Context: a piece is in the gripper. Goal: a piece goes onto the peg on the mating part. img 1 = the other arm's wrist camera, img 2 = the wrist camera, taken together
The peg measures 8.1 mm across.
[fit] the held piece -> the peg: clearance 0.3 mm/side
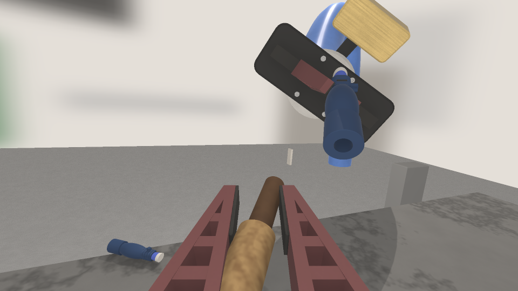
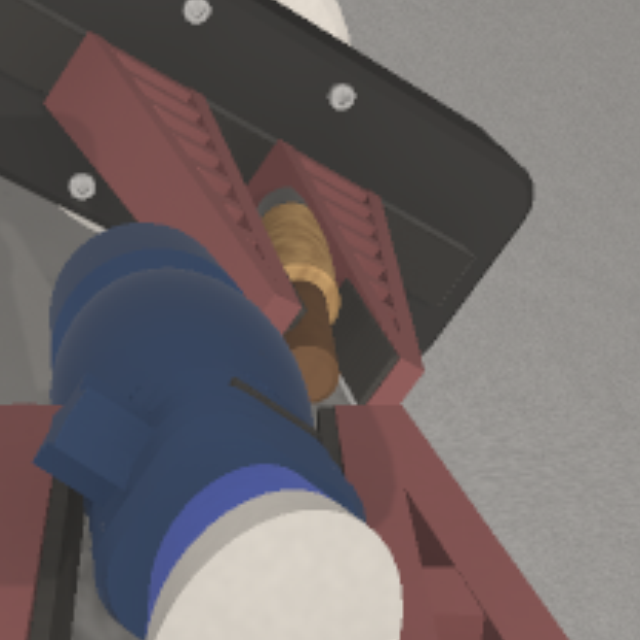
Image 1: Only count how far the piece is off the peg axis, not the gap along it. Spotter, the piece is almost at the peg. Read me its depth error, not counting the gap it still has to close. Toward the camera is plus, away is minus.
+7.0 mm
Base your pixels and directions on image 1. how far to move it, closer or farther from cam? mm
farther, 7.0 mm
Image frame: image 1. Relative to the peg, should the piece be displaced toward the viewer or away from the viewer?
Away from the viewer
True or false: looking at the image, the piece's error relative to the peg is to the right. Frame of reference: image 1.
True
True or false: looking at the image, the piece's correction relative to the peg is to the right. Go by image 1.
False
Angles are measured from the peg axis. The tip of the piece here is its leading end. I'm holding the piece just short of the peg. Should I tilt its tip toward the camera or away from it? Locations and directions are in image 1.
Toward the camera.
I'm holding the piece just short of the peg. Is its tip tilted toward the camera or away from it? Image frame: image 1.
Away from the camera.
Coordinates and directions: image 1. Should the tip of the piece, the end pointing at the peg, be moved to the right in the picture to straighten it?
No
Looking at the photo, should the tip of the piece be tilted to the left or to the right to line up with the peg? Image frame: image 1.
To the left.
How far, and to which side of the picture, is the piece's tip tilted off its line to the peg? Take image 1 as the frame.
1.8° to the right
